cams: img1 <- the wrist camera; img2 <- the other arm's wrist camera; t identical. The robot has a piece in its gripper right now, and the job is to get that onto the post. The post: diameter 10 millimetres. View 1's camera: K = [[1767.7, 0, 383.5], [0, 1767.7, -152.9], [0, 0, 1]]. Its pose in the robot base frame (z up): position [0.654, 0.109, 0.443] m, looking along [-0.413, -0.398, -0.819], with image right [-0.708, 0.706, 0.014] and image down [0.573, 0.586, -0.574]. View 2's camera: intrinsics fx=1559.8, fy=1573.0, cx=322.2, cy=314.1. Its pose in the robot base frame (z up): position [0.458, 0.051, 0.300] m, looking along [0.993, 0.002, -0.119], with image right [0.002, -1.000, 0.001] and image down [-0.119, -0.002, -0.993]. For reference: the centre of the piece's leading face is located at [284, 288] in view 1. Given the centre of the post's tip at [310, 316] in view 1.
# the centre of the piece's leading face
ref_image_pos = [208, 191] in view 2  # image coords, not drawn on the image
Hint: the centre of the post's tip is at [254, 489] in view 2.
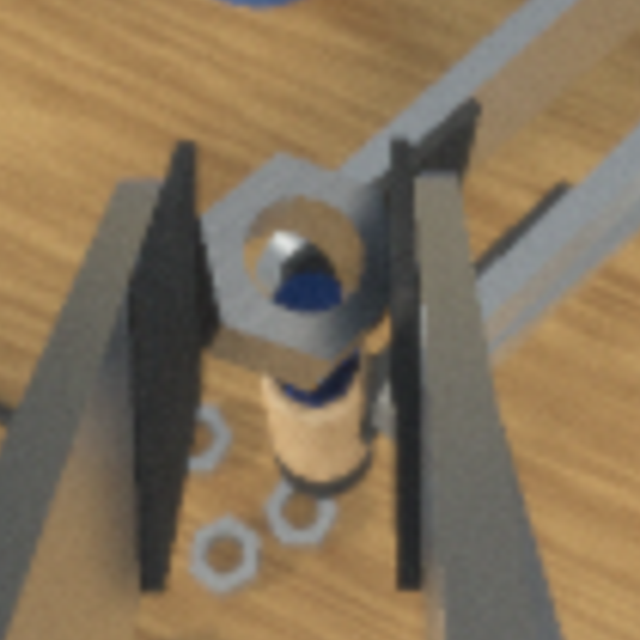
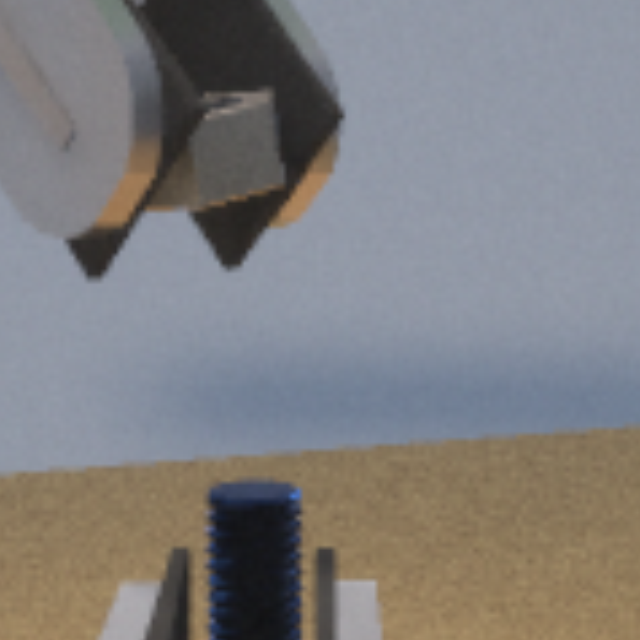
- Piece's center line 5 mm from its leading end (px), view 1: [295, 268]
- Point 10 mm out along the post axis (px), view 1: [306, 282]
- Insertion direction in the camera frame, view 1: [0.00, 0.56, 0.83]
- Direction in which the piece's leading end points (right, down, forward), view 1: [-0.24, 0.55, 0.80]
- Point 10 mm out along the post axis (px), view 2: [253, 390]
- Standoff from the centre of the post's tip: 29.7 mm
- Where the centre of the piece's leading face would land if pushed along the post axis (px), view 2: [211, 477]
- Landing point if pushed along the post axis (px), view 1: [298, 390]
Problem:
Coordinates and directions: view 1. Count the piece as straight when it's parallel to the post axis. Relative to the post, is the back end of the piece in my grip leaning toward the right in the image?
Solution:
Yes
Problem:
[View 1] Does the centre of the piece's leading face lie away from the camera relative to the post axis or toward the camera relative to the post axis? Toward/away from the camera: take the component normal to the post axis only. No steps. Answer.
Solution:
Toward
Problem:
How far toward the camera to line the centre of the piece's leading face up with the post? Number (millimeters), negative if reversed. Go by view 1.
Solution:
-7.5
